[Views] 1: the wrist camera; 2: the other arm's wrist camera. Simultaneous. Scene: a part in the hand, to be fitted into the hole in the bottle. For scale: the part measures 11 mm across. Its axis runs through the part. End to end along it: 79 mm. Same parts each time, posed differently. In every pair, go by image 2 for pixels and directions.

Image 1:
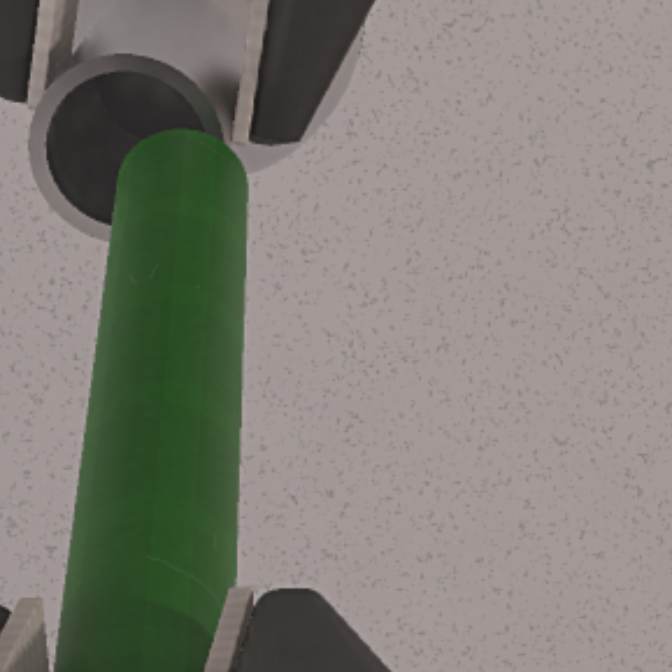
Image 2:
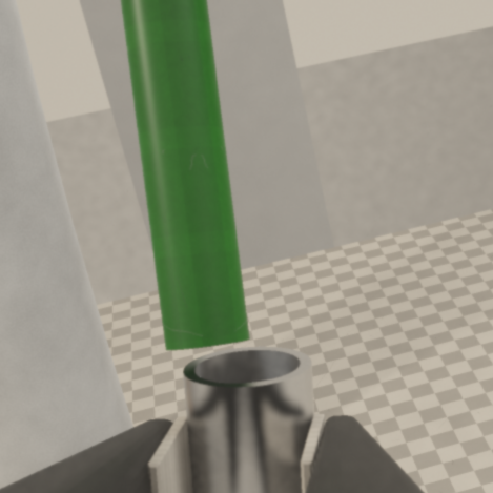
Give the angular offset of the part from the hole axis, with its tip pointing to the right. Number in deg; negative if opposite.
3
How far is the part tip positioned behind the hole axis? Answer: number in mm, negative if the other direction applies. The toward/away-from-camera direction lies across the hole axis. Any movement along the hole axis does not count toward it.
3
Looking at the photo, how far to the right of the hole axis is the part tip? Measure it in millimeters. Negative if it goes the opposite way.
-5
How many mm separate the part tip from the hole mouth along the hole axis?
3 mm

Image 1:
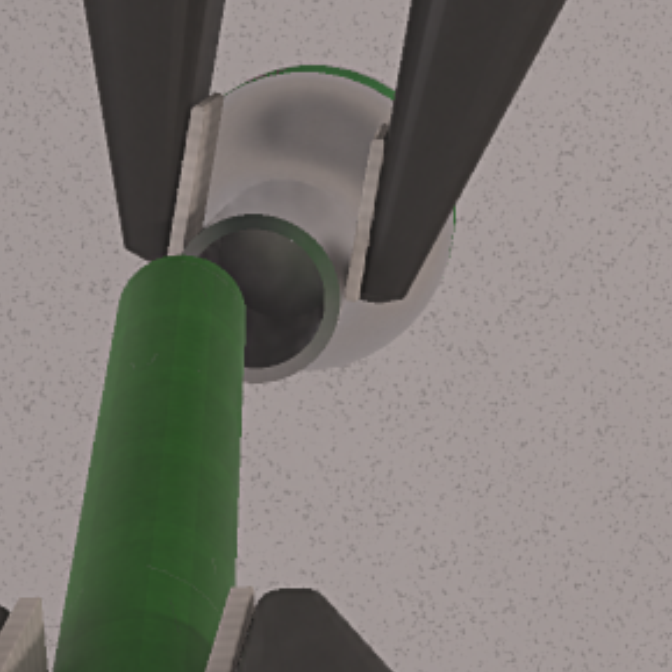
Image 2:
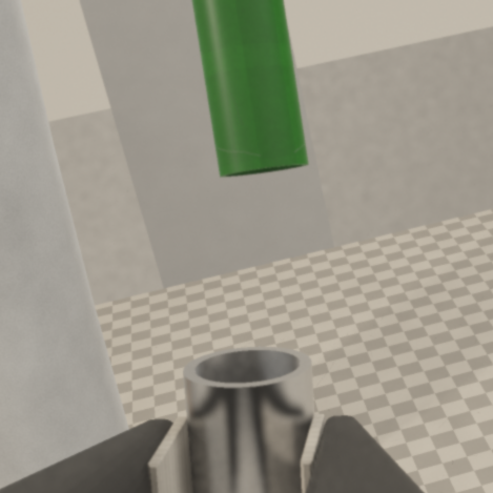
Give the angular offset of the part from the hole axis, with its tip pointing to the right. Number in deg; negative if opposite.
5
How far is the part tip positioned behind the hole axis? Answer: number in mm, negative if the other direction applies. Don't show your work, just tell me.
-3
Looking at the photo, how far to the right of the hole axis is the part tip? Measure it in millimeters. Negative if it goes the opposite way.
4
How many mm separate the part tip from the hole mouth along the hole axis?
26 mm
